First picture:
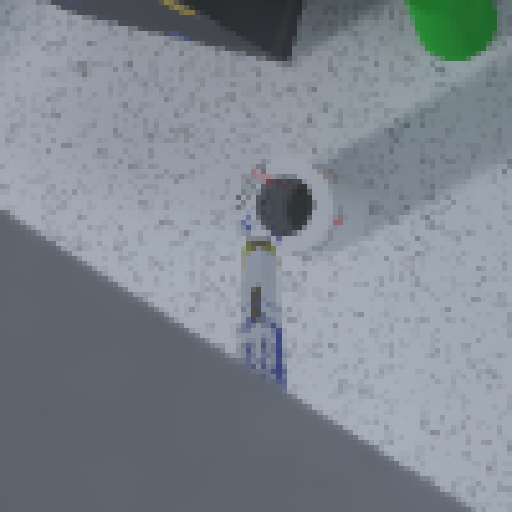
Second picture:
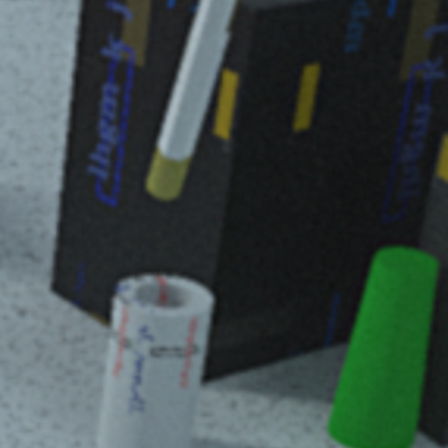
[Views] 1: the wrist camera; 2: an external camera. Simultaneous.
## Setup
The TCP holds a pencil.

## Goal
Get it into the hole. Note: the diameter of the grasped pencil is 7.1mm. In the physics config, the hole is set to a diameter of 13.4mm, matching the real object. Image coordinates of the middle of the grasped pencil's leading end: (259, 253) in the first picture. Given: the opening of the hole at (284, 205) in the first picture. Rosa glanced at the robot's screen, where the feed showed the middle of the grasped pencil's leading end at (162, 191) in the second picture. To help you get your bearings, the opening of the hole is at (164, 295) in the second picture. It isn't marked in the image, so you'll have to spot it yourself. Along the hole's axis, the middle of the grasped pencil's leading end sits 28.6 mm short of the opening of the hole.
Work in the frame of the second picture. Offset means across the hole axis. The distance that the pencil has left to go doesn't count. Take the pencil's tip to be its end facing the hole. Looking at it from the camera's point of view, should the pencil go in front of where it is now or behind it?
behind
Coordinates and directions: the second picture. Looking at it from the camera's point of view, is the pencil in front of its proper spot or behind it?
front
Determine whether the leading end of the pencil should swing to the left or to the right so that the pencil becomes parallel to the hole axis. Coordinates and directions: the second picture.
Right
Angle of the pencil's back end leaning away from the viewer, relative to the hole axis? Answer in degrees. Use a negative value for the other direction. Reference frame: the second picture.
-17.7
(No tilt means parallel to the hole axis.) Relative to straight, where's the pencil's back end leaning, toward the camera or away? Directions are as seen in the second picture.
It's leaning toward the camera.
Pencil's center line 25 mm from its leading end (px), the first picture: (259, 281)
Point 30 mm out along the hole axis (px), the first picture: (246, 200)
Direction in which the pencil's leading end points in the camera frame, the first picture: [0.00, -0.24, 0.97]
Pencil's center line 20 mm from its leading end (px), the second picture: (184, 116)
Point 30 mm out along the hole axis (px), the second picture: (181, 169)
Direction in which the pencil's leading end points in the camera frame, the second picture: [-0.10, 0.63, 0.77]
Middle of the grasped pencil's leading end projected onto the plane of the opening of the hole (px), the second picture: (146, 312)
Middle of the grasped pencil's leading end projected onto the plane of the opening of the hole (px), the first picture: (294, 253)
